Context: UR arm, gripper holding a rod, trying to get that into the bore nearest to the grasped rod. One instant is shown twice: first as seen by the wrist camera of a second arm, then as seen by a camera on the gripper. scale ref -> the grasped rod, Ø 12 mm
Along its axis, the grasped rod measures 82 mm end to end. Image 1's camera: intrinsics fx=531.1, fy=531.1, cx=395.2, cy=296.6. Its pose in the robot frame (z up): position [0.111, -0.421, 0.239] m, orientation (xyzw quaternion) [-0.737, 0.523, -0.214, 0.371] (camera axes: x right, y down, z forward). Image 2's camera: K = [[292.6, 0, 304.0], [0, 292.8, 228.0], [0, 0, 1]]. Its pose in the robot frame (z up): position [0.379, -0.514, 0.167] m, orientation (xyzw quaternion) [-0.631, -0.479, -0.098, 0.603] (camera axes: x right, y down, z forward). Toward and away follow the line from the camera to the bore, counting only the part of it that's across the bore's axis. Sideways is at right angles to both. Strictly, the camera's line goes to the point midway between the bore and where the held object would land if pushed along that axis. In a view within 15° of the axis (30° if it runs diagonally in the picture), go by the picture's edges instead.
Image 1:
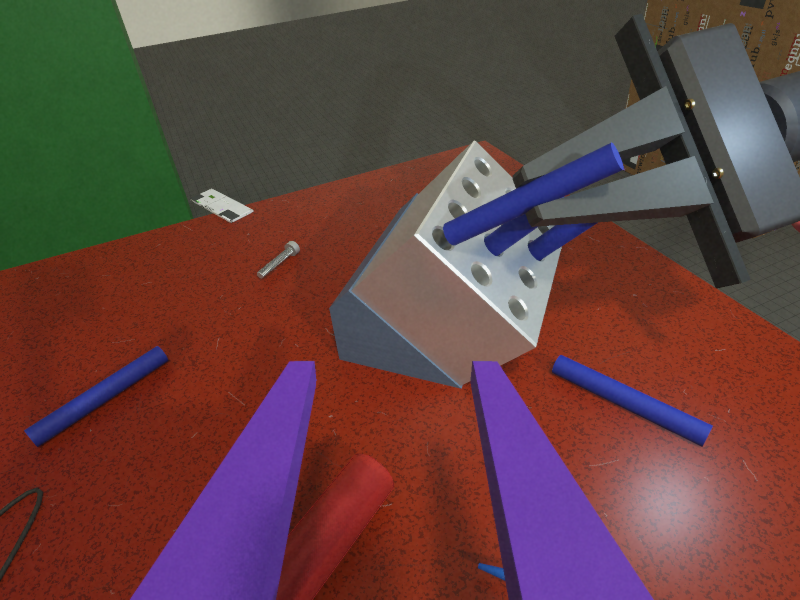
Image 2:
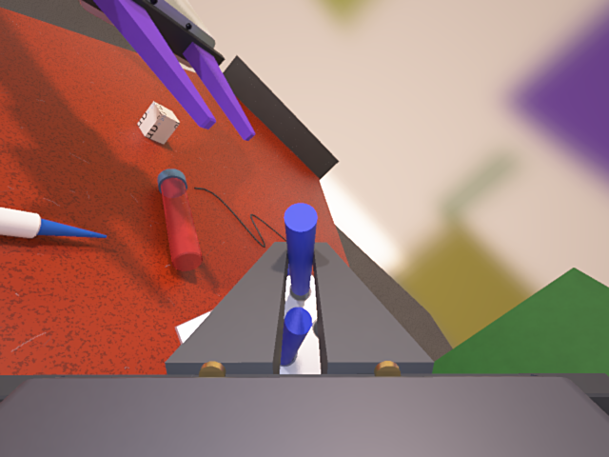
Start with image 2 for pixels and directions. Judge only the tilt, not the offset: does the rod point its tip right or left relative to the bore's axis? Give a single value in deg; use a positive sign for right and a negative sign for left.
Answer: 6
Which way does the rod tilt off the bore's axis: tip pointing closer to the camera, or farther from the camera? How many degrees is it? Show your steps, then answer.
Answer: Tip at (300, 285)
50 mm back along its center line: (300, 252)
If it were straight, that would be at (319, 236)
The difference has a component of 19.6 px closer to the camera
At about 1.7 px/mm, that's 19.6 / 1.7 = 11.5 mm
Its back end leans asin(11.5 / 50) = 13° that way, so its tip points farther from the camera
Answer: 13 deg farther
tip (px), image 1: (450, 234)
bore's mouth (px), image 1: (443, 238)
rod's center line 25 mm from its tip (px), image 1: (494, 213)
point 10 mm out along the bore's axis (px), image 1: (456, 227)
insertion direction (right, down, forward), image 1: [-0.57, 0.45, 0.68]
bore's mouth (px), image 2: (300, 290)
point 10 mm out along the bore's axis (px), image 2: (303, 282)
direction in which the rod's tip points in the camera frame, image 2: [-0.01, 0.47, 0.88]
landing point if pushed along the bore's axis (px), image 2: (299, 289)
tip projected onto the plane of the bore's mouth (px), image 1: (443, 239)
